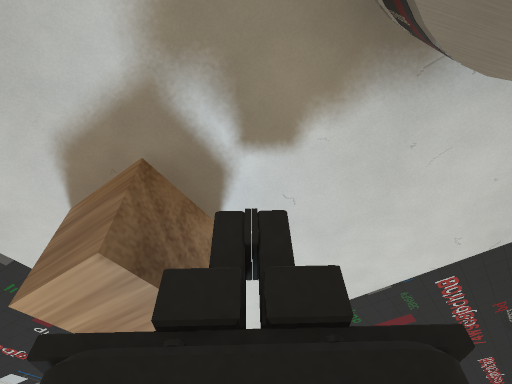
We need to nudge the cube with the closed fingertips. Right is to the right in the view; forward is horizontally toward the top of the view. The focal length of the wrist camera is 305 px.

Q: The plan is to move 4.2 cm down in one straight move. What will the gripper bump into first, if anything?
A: The cube

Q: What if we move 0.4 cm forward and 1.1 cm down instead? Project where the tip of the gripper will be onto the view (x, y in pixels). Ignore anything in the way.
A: (250, 198)

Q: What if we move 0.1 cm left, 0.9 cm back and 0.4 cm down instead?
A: (247, 235)

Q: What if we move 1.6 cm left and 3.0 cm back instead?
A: (214, 276)

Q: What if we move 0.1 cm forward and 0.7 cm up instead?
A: (251, 239)

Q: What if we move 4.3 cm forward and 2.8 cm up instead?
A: (251, 185)
